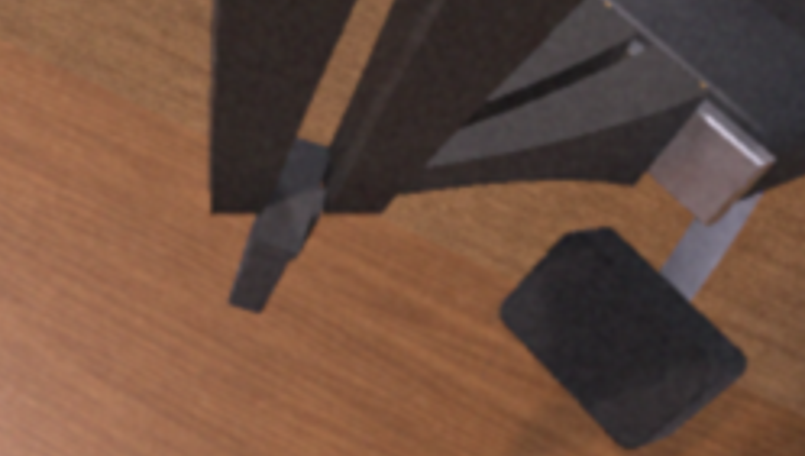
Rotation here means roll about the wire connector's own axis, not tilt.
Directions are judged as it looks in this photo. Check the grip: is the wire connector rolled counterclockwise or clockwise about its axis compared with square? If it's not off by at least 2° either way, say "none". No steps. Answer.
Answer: Clockwise

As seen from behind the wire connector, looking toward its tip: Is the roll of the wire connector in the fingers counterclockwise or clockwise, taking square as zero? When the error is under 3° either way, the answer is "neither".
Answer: Clockwise

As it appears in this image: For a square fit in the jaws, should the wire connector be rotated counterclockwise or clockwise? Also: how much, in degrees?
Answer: Counterclockwise, 18°

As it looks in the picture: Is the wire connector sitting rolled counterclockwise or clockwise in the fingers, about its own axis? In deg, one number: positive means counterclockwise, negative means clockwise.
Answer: -18
